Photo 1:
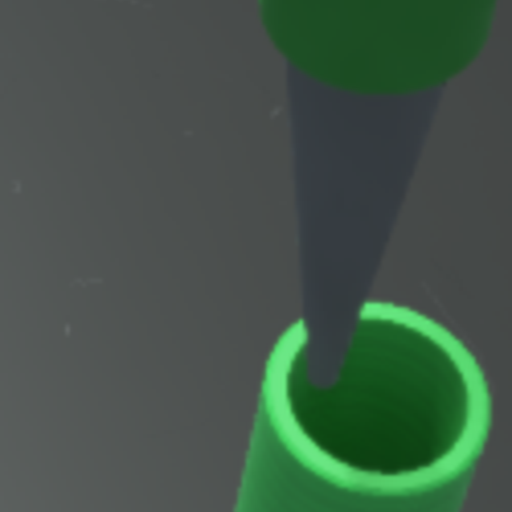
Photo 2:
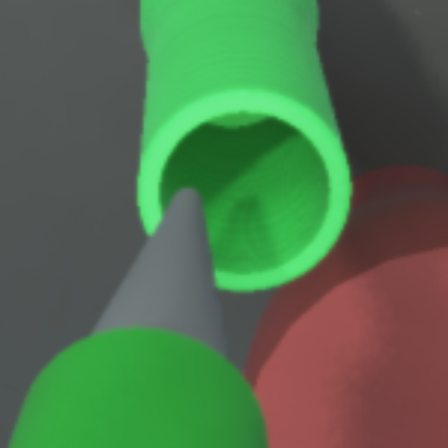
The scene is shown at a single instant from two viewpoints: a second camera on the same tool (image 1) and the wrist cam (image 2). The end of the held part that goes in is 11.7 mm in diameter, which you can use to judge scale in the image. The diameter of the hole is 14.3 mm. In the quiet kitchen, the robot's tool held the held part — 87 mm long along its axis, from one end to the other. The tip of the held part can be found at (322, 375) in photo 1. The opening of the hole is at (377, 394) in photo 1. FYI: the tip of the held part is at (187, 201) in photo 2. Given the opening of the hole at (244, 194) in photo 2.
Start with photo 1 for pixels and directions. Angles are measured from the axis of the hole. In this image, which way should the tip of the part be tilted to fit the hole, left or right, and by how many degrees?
Left, 3 degrees

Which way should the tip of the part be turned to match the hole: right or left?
Left

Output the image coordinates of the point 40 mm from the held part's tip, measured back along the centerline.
(367, 55)

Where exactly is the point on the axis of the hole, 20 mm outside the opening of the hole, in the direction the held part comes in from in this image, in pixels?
(418, 250)

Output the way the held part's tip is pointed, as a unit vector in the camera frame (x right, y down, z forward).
[0.07, 0.64, 0.77]

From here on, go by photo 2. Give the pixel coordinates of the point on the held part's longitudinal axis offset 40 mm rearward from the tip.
(149, 406)

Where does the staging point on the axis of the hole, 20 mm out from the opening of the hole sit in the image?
(251, 280)

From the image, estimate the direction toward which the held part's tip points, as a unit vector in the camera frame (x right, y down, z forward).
[0.11, -0.33, 0.94]

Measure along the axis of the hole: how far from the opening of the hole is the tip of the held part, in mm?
3 mm

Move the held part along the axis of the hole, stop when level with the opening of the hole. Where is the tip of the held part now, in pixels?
(187, 191)

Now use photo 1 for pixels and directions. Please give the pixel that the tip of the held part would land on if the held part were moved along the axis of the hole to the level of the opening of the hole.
(317, 393)
